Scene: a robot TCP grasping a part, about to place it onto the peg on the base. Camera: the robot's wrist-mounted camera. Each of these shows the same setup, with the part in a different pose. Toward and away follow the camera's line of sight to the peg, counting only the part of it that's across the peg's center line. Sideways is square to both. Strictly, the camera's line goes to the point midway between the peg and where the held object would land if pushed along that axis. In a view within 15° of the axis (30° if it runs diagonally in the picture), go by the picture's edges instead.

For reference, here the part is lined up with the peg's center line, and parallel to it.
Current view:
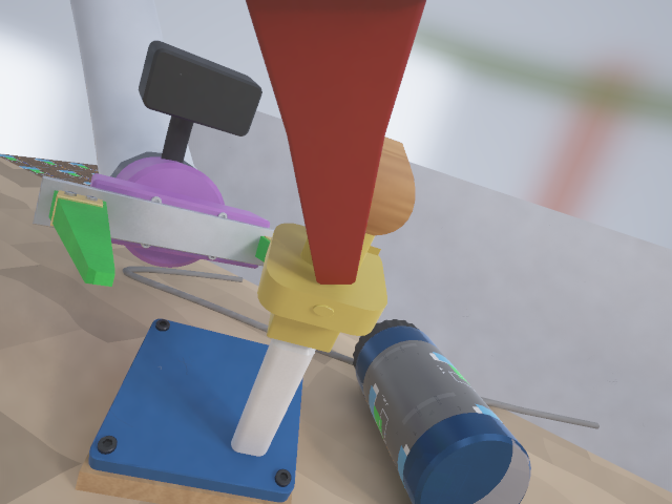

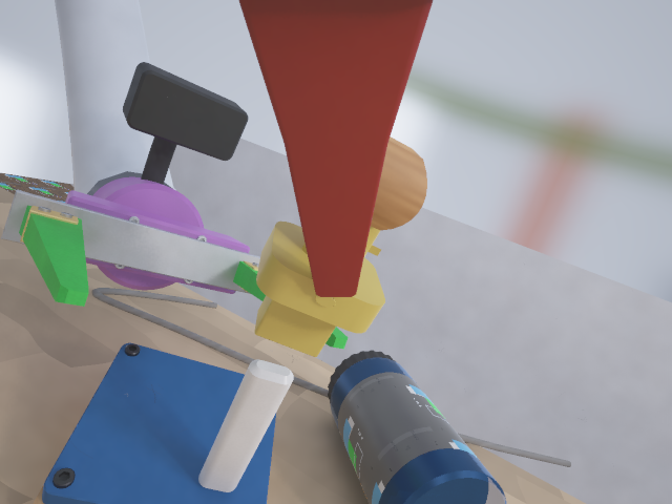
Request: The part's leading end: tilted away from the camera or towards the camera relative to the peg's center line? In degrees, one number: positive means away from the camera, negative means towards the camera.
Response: -7
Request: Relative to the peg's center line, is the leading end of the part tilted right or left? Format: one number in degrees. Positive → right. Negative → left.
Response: -3
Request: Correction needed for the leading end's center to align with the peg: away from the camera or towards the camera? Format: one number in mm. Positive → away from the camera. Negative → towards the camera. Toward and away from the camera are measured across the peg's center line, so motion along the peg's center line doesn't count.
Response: -3.5
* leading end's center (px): x=286, y=333

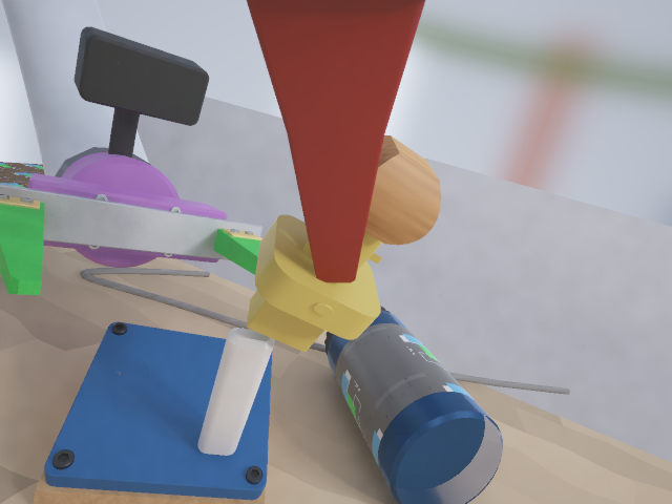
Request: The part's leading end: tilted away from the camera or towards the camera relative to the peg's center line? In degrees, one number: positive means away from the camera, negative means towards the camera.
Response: -5
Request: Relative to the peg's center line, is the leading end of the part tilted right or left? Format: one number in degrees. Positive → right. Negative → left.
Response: -16
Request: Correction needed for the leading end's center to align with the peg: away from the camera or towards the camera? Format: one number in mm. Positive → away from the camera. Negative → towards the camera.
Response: -2.0
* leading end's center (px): x=277, y=325

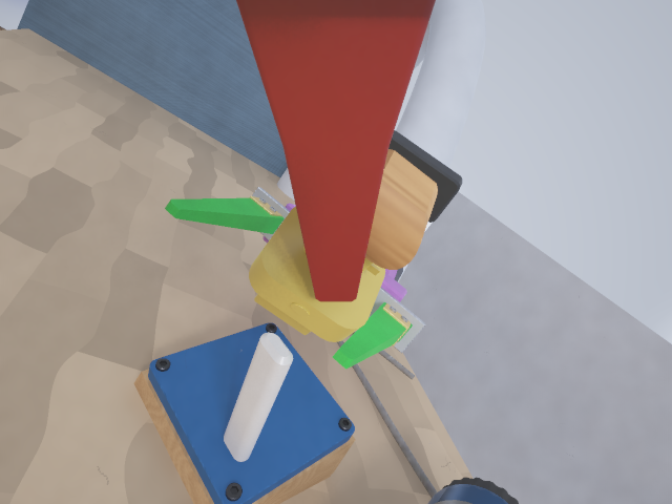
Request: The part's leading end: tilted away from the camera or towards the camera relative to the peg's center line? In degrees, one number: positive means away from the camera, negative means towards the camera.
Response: 16
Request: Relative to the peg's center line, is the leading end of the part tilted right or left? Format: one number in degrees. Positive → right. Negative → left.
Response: -13
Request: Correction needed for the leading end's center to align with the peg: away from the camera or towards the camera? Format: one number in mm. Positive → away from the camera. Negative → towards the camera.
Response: -4.1
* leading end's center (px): x=288, y=303

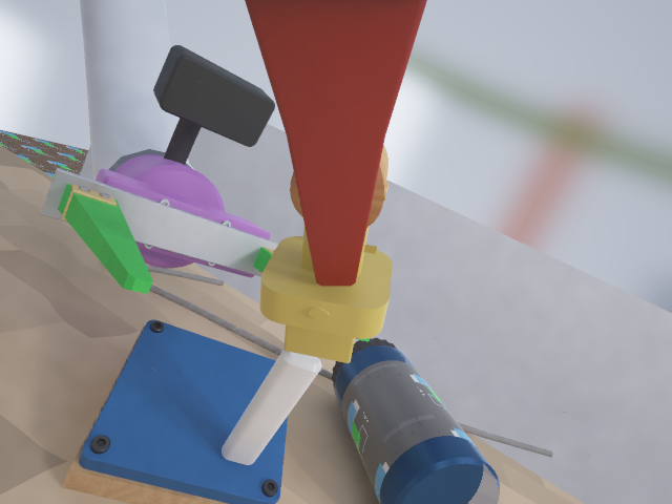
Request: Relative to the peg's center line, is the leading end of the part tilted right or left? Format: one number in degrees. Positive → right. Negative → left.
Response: 20
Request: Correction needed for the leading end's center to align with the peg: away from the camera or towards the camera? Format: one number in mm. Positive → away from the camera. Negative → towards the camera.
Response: 5.4
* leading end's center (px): x=320, y=343

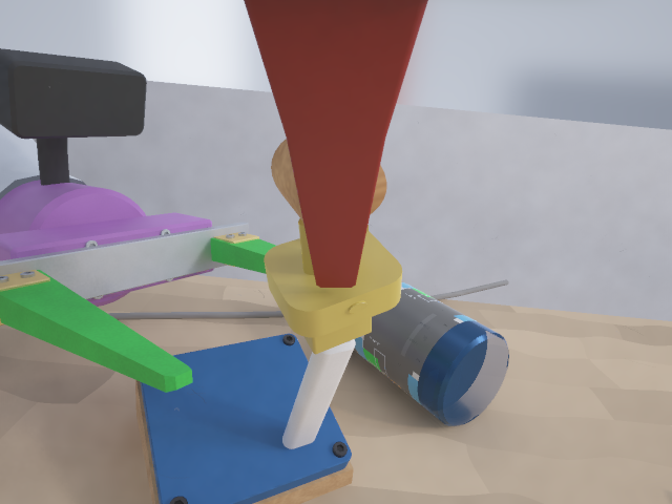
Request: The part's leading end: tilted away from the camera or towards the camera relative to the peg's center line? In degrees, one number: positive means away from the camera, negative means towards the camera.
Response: 5
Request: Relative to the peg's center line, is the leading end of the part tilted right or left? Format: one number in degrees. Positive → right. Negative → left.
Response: 16
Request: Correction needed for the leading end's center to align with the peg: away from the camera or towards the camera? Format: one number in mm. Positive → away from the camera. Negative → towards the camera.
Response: 2.2
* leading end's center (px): x=335, y=329

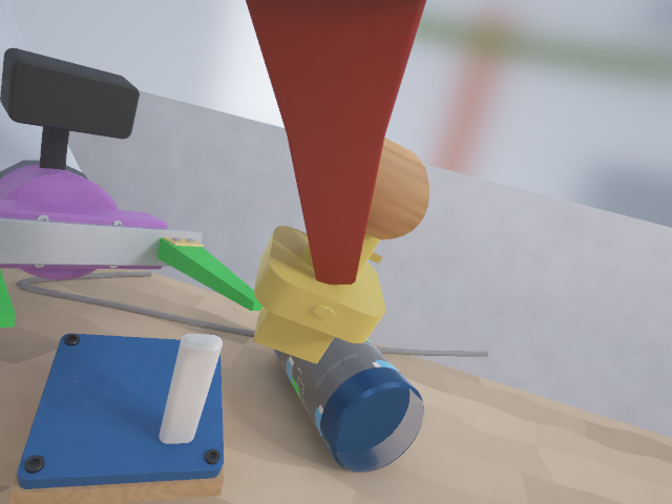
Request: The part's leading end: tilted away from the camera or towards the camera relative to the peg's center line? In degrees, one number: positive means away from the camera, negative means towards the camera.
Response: -7
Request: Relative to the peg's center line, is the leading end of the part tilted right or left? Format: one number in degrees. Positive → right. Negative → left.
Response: -7
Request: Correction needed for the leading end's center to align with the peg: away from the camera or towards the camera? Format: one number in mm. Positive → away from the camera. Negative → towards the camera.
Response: 17.2
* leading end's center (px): x=287, y=339

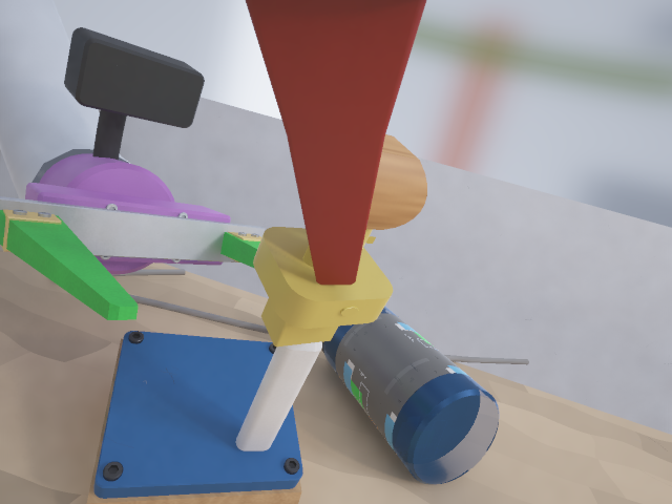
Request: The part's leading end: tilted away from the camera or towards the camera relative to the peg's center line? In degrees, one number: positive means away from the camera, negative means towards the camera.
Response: -1
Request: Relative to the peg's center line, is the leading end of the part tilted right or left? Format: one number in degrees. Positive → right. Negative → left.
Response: -1
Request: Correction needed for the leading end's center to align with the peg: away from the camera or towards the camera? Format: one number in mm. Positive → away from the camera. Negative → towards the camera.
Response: 4.6
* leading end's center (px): x=296, y=328
